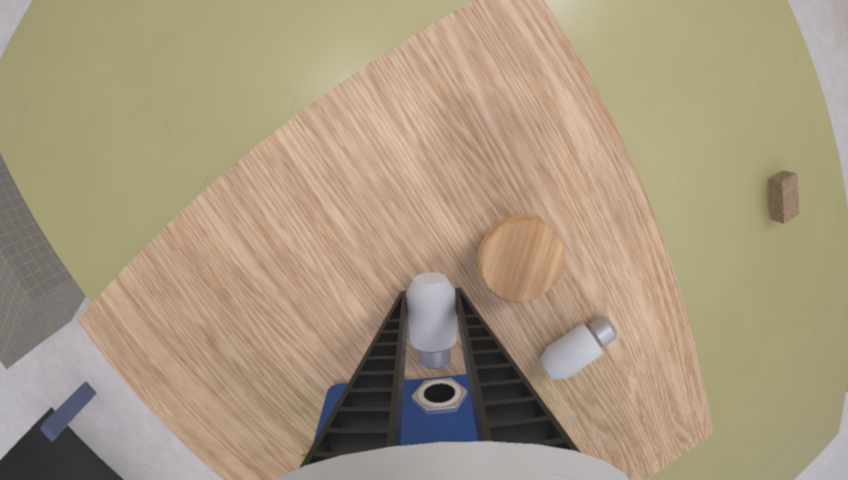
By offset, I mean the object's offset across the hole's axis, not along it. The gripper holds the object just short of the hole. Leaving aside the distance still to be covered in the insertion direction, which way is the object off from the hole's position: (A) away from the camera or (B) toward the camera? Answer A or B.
B
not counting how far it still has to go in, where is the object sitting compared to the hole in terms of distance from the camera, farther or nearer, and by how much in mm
nearer, 2.5 mm
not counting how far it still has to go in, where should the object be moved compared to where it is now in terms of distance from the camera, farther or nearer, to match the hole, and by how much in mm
farther, 2.5 mm
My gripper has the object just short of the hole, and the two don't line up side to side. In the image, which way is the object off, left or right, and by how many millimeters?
Left, 1.1 mm
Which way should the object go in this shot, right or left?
It should go right.
